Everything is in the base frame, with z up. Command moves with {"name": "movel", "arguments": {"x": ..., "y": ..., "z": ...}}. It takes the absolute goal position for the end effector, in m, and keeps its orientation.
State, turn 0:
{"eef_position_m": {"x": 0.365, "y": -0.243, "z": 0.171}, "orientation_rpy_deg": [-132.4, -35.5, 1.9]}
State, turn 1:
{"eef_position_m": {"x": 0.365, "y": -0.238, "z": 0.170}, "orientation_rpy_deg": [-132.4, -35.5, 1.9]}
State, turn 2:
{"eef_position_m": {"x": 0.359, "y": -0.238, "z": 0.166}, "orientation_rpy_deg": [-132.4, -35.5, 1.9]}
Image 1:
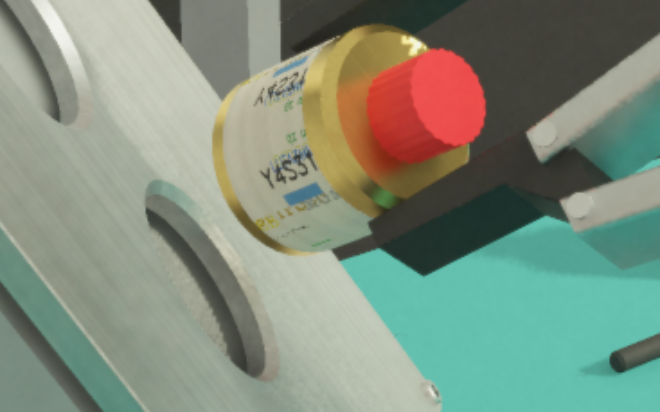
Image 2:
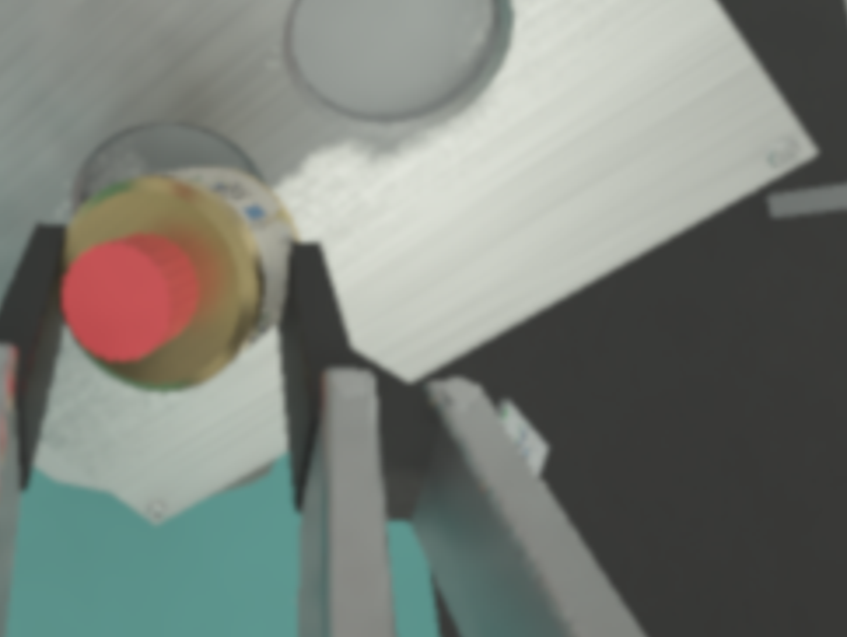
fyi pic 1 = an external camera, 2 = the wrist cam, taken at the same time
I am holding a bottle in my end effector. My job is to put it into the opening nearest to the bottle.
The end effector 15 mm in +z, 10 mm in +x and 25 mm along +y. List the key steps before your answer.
Now at {"x": 0.359, "y": -0.238, "z": 0.166}
Move by {"x": 0.010, "y": 0.025, "z": 0.015}
x: 0.359 + 0.010 = 0.369
y: -0.238 + 0.025 = -0.213
z: 0.166 + 0.015 = 0.181
Final answer: {"name": "movel", "arguments": {"x": 0.369, "y": -0.213, "z": 0.181}}
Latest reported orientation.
[-132.4, -35.5, 1.9]
